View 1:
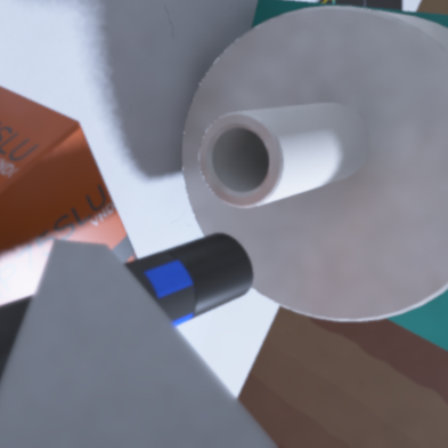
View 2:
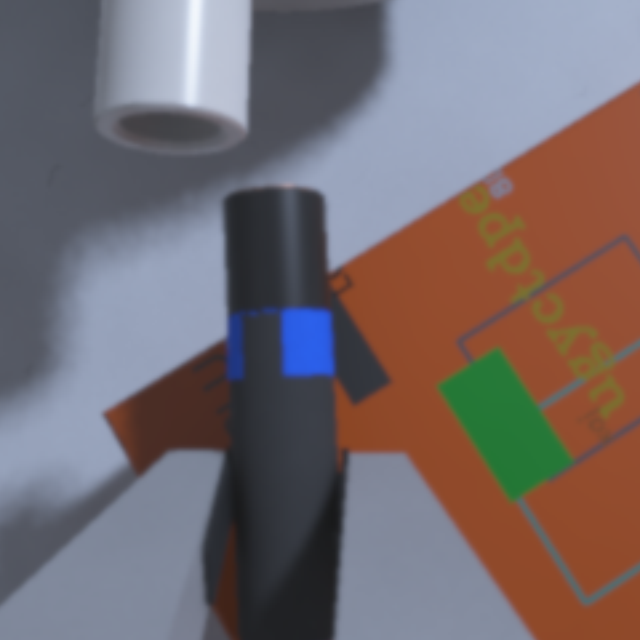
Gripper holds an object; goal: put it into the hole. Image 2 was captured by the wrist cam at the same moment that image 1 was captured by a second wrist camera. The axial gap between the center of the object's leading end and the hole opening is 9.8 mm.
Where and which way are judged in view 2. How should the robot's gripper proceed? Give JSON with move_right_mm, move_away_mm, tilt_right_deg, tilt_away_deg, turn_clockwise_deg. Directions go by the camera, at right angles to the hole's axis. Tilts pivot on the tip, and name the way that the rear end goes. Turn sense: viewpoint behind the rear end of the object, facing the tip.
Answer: {"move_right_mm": -11.2, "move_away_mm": 11.0, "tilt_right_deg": -4, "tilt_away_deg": -4, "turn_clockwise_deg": 0}
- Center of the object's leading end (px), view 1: (227, 264)
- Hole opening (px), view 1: (236, 160)
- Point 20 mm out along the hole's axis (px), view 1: (156, 177)
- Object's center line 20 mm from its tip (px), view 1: (127, 303)
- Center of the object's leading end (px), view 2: (273, 195)
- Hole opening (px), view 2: (170, 132)
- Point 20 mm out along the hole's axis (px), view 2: (161, 308)
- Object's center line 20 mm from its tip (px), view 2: (282, 392)
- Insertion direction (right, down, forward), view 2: [0.01, -0.98, 0.21]
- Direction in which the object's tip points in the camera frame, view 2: [-0.06, -0.99, 0.14]
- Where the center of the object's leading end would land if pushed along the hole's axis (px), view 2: (276, 104)
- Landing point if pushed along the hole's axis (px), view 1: (262, 249)
